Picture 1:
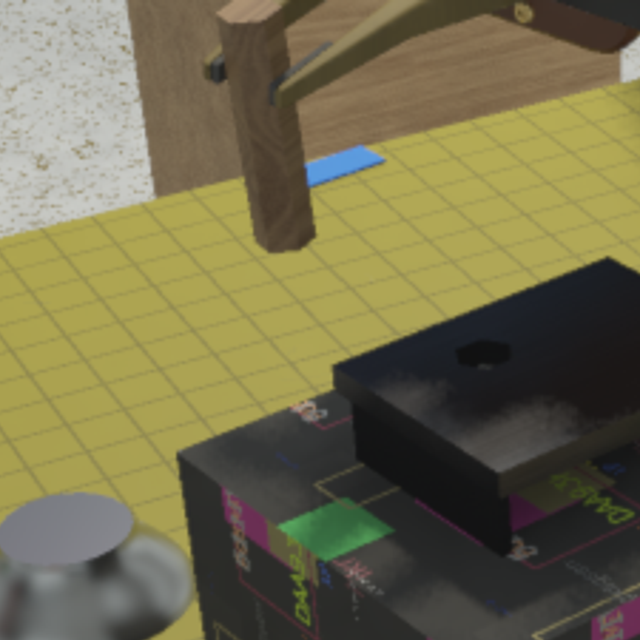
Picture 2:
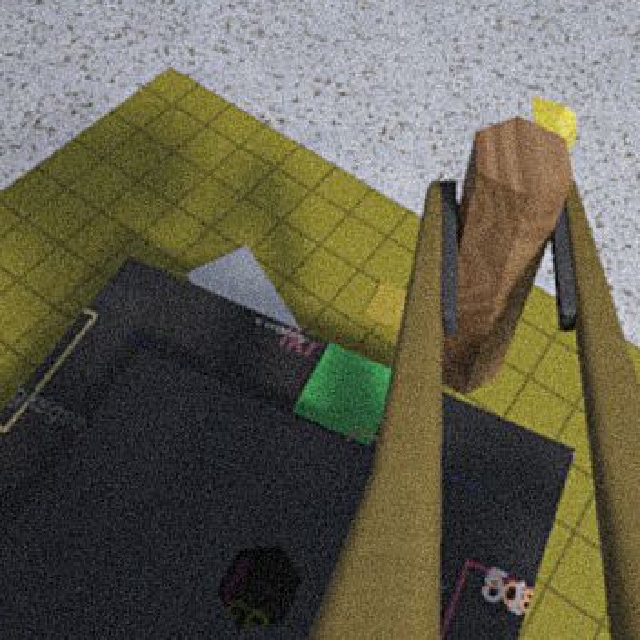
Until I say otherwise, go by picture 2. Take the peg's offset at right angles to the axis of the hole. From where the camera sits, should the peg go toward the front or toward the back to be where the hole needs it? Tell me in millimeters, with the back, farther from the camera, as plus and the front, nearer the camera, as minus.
-29.2 mm

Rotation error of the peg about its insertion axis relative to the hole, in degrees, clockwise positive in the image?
-24

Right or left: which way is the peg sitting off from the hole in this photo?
right

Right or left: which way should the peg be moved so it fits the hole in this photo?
left

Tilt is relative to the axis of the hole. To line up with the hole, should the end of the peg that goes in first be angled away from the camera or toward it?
away

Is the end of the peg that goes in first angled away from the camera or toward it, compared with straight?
toward
